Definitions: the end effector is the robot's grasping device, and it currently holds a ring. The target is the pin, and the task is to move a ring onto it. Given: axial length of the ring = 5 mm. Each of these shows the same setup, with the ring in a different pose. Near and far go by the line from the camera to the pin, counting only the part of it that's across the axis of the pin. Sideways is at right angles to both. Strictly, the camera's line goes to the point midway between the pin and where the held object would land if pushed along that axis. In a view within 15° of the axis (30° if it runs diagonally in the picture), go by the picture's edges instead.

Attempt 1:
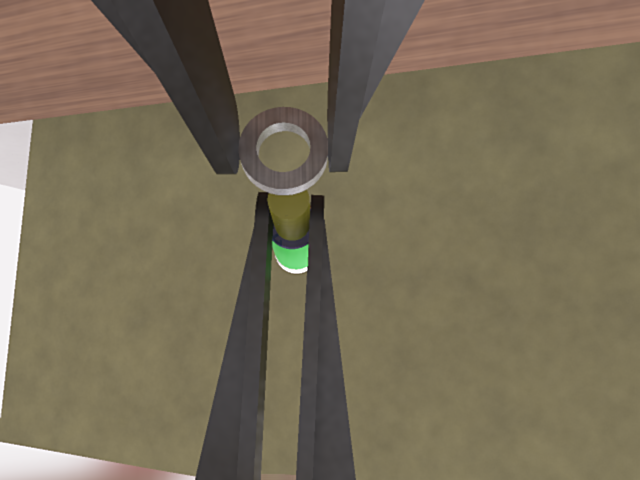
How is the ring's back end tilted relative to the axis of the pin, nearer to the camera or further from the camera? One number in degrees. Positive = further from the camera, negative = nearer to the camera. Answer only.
0
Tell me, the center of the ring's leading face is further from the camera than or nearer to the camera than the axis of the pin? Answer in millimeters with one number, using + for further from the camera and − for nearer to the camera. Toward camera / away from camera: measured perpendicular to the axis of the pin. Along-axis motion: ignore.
+6
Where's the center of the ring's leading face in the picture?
(284, 154)
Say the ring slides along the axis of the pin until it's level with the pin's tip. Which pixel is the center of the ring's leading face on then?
(288, 182)

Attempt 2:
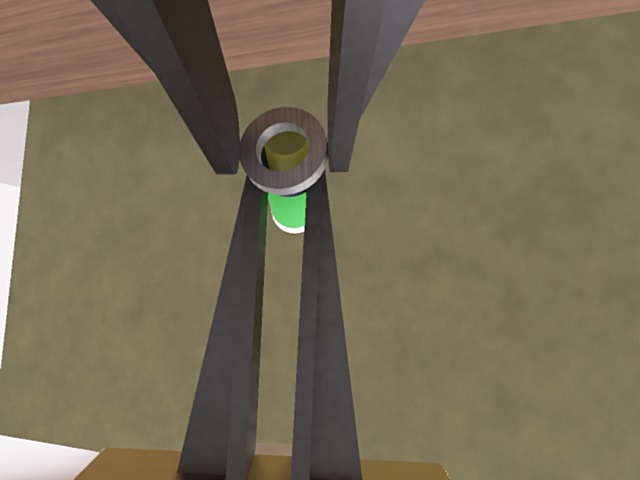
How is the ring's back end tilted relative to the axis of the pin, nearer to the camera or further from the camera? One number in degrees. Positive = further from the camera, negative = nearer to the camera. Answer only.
+2
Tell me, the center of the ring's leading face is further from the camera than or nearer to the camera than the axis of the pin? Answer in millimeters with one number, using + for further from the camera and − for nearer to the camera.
-9
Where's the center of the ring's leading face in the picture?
(286, 154)
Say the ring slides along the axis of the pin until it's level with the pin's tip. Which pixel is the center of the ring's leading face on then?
(287, 162)

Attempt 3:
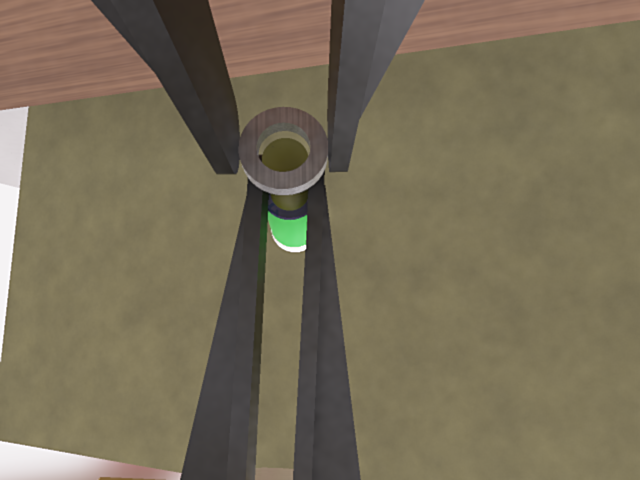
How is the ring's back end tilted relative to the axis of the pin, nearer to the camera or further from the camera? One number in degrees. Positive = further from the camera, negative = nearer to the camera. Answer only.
0
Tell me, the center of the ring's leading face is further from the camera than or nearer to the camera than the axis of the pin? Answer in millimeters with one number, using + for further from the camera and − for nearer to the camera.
0
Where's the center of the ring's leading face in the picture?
(284, 154)
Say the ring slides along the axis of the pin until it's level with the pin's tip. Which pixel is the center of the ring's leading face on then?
(285, 159)

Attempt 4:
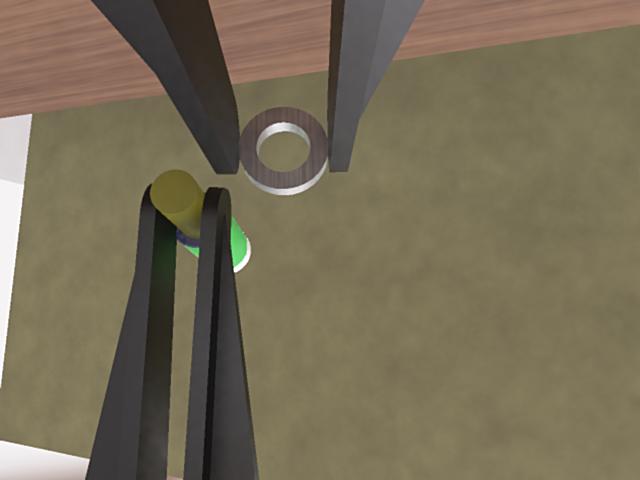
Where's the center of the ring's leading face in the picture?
(284, 154)
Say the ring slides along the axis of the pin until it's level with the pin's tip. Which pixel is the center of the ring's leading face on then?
(285, 159)

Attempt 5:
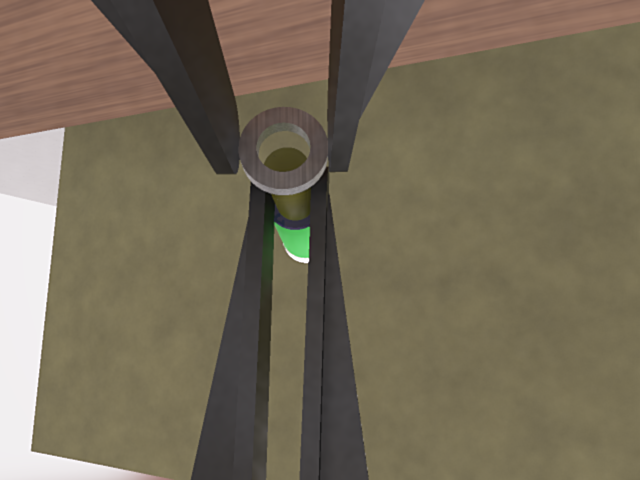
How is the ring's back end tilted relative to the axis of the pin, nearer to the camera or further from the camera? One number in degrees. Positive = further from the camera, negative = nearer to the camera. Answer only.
-3
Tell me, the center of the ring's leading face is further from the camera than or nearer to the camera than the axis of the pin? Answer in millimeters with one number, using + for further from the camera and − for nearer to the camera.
+3
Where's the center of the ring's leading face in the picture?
(284, 154)
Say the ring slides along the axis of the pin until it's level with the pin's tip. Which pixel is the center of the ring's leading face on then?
(286, 159)

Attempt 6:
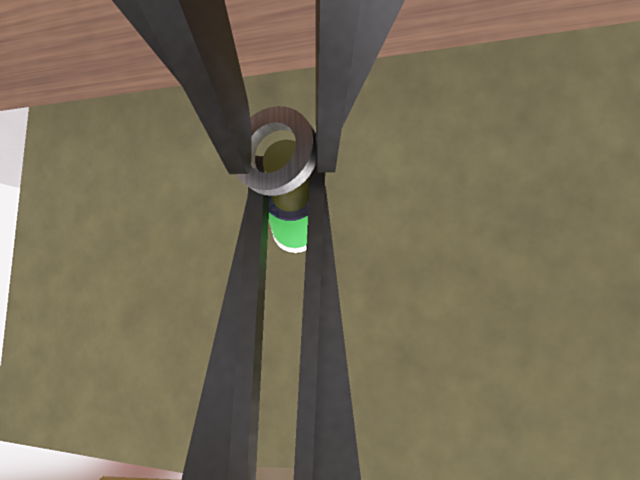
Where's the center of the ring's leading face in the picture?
(278, 154)
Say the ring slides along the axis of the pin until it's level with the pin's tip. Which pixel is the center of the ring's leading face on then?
(279, 160)

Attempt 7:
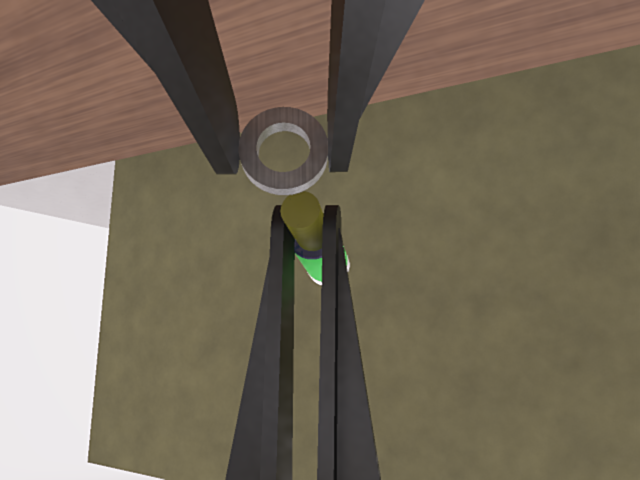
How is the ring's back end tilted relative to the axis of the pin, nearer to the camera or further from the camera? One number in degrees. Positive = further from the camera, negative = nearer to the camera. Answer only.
-7
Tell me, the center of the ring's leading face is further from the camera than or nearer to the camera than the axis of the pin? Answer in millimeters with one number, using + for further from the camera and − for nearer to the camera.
+4
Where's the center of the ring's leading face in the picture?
(284, 154)
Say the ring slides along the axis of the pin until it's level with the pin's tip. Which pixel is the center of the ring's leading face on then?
(303, 195)

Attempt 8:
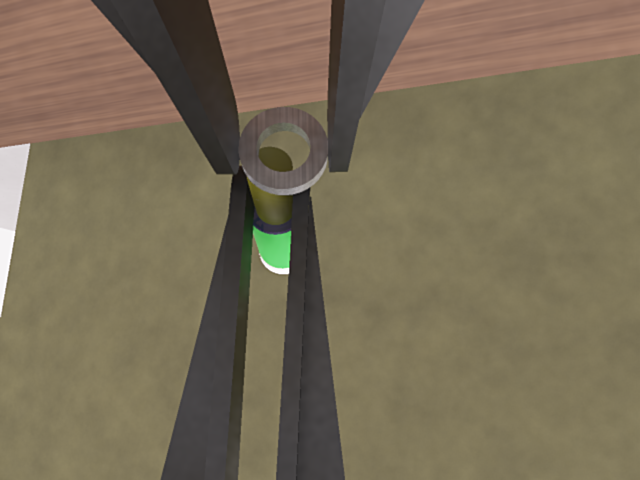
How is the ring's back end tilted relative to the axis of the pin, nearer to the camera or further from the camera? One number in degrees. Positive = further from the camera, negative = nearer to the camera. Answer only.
-5
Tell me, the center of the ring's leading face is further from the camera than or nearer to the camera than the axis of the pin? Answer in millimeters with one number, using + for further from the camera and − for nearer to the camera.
+3
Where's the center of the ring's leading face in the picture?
(284, 154)
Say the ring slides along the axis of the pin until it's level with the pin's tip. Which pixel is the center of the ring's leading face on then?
(284, 156)
